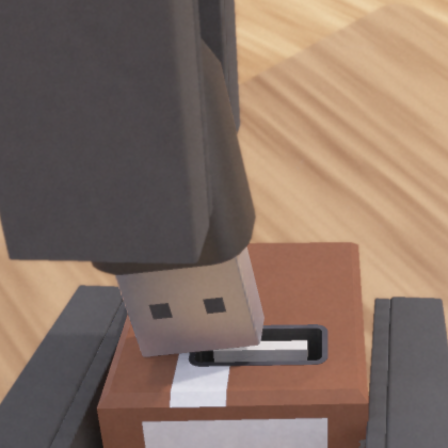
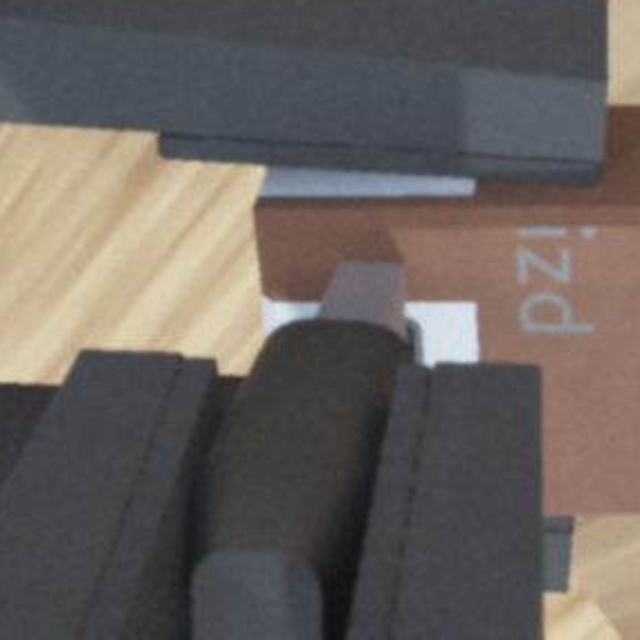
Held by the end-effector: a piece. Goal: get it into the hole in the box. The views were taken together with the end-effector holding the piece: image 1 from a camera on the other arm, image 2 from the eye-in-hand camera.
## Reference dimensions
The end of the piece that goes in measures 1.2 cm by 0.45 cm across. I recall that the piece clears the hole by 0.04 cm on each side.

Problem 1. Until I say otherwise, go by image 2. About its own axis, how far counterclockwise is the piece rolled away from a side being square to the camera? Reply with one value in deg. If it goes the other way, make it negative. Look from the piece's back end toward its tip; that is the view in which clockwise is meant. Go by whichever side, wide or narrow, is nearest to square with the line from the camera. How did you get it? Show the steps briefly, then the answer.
Across its tip, its midline runs from [340, 340] to [405, 344]
Square to the camera, that would run from [341, 330] to [403, 354]
So it's rolled about 19° counterclockwise
=> +19
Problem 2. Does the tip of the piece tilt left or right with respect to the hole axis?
Right
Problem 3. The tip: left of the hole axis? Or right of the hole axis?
Left
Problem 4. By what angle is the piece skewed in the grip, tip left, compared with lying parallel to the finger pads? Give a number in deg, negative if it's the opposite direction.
-3
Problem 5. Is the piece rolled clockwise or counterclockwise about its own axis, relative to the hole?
Clockwise
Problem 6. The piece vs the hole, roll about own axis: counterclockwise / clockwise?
Clockwise
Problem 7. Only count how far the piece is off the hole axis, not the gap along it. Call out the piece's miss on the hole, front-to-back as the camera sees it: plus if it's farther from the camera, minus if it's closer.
-5.4 mm
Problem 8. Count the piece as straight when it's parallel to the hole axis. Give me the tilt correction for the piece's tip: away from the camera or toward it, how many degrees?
Toward the camera, 8°
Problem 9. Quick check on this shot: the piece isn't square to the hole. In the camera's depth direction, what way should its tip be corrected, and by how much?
Toward the camera, 8°
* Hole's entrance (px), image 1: [259, 345]
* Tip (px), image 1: [204, 337]
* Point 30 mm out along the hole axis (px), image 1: [245, 69]
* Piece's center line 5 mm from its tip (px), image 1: [193, 299]
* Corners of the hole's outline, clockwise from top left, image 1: [200, 330], [322, 328], [322, 360], [193, 362]
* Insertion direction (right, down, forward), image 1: [-0.02, 0.88, 0.47]
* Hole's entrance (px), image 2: [381, 400]
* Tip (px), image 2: [372, 342]
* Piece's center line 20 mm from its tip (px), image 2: [314, 494]
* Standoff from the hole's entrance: 1.1 mm
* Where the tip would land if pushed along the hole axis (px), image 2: [374, 333]
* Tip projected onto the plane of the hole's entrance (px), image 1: [205, 346]
